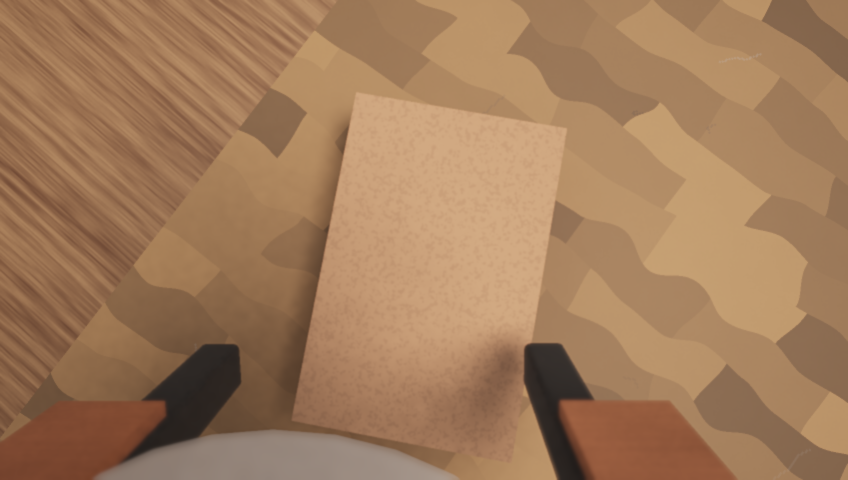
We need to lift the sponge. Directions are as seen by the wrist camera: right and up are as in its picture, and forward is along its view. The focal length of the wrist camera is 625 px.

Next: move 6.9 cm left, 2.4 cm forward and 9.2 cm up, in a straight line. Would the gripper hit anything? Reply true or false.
false

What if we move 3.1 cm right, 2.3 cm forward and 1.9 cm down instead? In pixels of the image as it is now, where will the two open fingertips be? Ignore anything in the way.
(371, 413) and (618, 413)

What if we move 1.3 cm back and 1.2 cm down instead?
(225, 426) and (532, 426)
